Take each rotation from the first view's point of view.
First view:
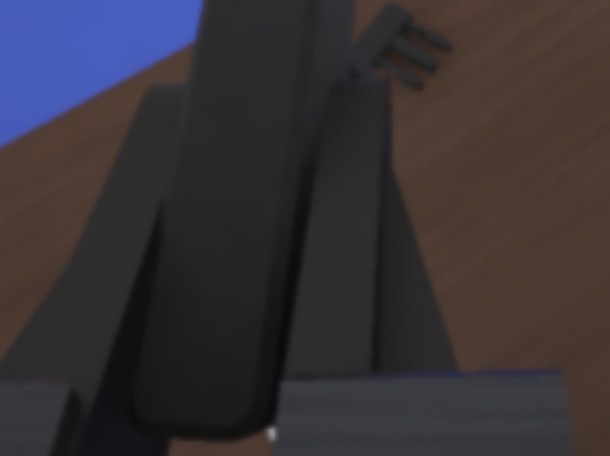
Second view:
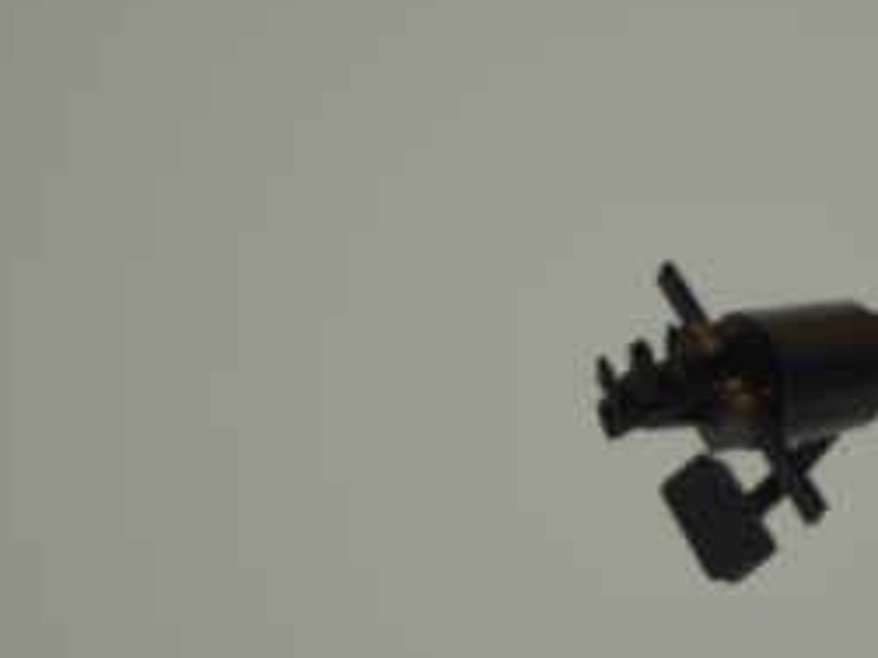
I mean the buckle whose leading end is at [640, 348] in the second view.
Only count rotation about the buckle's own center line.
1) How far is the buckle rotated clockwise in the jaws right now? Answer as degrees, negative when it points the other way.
3.4
